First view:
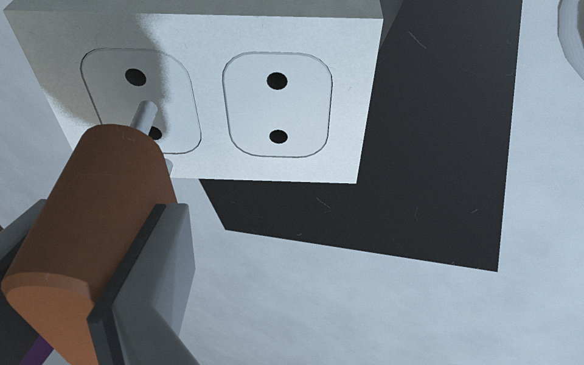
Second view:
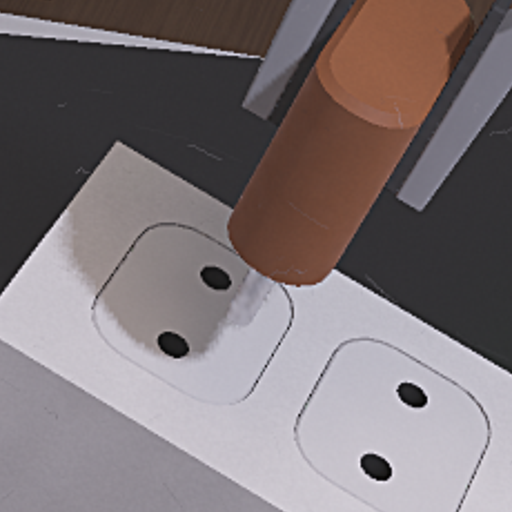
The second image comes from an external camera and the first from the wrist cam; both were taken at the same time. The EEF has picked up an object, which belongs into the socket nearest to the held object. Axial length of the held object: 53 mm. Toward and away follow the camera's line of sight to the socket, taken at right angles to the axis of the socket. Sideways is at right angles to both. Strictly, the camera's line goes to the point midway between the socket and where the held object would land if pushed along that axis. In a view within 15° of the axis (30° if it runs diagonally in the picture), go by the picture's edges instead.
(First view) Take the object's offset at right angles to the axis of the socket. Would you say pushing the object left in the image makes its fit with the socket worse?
No
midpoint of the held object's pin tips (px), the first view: [157, 136]
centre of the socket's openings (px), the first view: [144, 106]
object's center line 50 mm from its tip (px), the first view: [88, 321]
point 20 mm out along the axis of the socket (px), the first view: [122, 157]
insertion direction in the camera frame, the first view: [0.04, -0.74, 0.68]
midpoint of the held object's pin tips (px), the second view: [258, 283]
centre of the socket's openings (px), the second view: [194, 310]
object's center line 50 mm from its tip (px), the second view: [392, 54]
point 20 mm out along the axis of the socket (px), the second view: [242, 227]
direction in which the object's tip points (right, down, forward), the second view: [-0.32, 0.68, 0.66]
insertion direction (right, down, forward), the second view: [-0.32, 0.68, 0.66]
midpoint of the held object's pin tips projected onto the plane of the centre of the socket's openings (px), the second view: [230, 332]
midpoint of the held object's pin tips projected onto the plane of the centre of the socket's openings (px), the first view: [168, 107]
